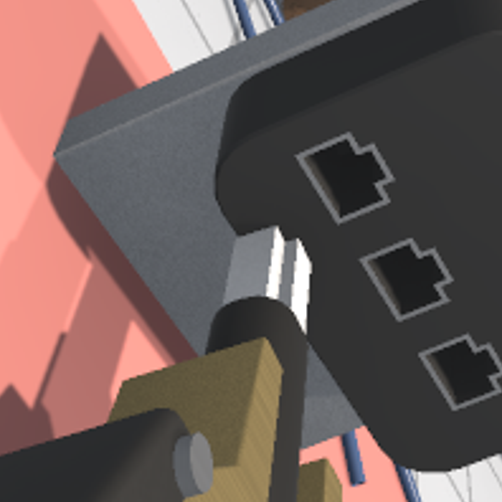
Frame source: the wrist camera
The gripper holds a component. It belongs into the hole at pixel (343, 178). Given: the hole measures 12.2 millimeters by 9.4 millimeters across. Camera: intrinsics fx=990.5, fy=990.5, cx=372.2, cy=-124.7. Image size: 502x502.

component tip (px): (271, 260)
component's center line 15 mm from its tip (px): (260, 335)
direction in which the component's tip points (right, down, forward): [0.00, -0.32, 0.95]
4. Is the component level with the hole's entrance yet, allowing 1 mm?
yes
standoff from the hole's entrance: 0.5 mm
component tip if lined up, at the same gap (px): (343, 180)
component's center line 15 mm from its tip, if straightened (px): (264, 338)
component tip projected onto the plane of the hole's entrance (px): (271, 258)
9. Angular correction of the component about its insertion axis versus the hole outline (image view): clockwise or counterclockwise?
counterclockwise
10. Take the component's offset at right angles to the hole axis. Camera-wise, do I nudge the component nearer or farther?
nearer
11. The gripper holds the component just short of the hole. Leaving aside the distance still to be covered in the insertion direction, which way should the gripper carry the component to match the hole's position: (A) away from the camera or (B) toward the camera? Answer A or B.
B
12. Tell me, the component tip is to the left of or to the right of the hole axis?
left
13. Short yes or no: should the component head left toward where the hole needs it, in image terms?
No
